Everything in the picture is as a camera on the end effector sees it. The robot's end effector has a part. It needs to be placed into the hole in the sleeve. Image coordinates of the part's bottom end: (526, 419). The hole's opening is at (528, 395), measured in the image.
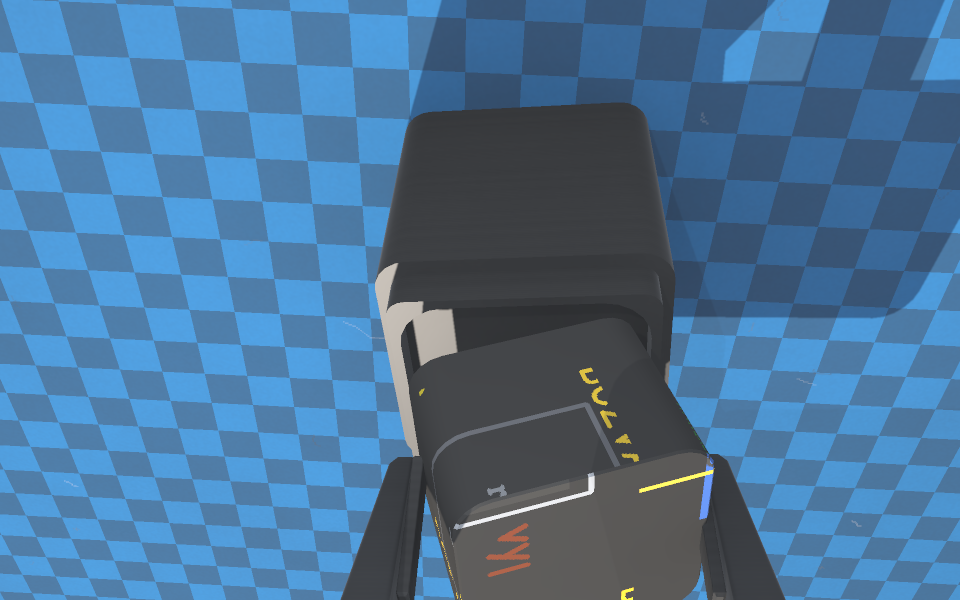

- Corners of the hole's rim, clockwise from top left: (394, 310), (653, 301), (644, 469), (424, 473)
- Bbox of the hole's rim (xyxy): [394, 301, 653, 473]
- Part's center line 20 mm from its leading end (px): (581, 548)
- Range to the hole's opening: 12.3 cm
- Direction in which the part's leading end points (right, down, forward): [-0.26, -0.60, 0.76]
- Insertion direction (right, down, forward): [0.04, -0.65, 0.76]
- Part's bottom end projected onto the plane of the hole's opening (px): (527, 383)
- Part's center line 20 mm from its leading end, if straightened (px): (525, 557)
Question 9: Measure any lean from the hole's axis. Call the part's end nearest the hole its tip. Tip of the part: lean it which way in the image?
Right
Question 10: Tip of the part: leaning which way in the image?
Left
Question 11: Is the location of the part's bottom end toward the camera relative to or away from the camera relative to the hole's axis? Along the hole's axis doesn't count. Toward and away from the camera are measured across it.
Toward
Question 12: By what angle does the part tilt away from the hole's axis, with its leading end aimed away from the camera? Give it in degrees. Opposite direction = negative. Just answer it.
2
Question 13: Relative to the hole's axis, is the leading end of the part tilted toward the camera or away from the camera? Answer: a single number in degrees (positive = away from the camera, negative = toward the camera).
2
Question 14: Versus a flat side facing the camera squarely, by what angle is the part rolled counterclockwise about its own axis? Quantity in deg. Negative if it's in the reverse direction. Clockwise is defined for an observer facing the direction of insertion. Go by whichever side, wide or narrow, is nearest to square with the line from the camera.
-14
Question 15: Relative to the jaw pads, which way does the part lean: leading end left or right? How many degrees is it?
Left, 18 deg
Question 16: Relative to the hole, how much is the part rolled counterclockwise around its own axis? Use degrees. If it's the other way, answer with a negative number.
-1
